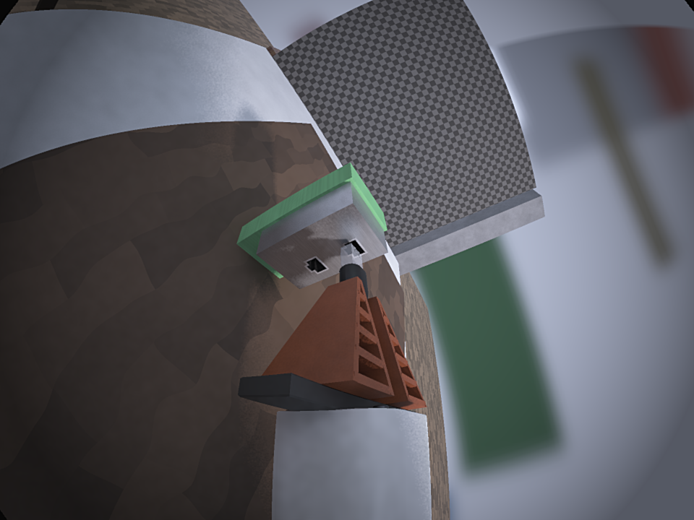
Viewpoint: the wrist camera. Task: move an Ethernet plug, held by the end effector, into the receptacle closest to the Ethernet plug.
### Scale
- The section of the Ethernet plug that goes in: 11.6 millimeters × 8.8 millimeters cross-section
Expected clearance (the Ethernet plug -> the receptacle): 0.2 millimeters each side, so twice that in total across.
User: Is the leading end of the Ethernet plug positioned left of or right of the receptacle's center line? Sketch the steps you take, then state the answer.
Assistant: Tip at [351, 251], receptacle at [354, 248]
Gap along the axis ≈ 3.0 mm
Pushed straight in, it lands at [350, 247]
Its miss has a component of 3.9 px left
Scale that way ≈ 1.77 px/mm
Offset = 3.9 / 1.77 = 2.2 mm
=> Left
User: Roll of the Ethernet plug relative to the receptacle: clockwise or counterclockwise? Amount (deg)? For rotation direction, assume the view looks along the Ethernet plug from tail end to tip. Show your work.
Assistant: Across its tip, its midline runs from [344, 254] to [358, 248]
Matched to the receptacle, that would run from [344, 254] to [358, 248]
So it's rolled about 0°
=> 0 degrees
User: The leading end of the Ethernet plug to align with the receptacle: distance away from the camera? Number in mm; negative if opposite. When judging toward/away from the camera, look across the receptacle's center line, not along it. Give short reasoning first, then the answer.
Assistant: Tip at [351, 251], receptacle at [354, 248]
Gap along the axis ≈ 3.0 mm
Pushed straight in, it lands at [350, 247]
Its miss has a component of 1.3 px toward the camera
Scale that way ≈ 1.23 px/mm
Offset = 1.3 / 1.23 = 1.1 mm
=> 1.1
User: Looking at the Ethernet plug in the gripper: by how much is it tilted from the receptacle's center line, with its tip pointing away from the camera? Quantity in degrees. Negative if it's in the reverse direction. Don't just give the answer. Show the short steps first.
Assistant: If it were straight, the Ethernet plug would be seen about 47° from end-on
It's seen about 47° from end-on
Its tail end leans 47 - 47 = 0°
=> 0
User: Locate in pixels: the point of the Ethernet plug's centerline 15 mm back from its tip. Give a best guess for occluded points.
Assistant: [352, 272]
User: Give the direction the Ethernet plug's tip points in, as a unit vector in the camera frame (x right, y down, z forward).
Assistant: [-0.06, -0.77, 0.64]
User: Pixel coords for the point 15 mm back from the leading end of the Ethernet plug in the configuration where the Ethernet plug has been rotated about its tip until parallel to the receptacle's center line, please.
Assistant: [352, 272]
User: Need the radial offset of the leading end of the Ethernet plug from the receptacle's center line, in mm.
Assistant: 2.5 mm
